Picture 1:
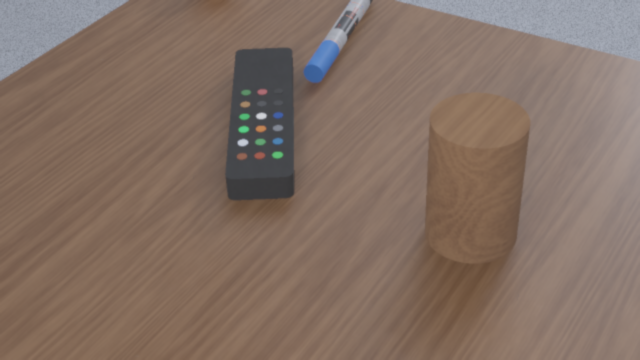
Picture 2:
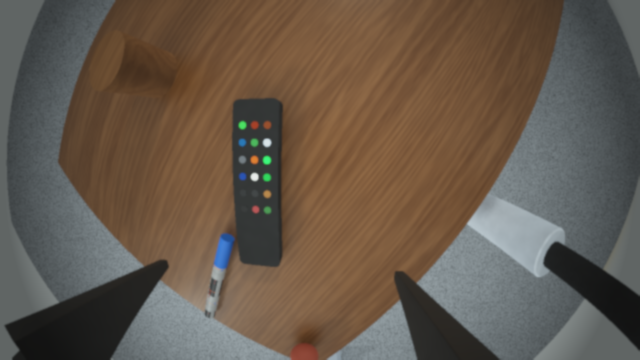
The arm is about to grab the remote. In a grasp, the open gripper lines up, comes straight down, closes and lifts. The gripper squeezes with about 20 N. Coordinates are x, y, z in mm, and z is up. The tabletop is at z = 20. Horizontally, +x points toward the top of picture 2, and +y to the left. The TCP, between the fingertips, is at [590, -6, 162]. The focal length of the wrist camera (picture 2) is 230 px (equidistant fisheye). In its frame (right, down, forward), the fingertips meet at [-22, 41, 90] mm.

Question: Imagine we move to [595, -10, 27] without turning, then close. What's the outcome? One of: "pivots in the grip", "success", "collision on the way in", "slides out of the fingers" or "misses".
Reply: collision on the way in
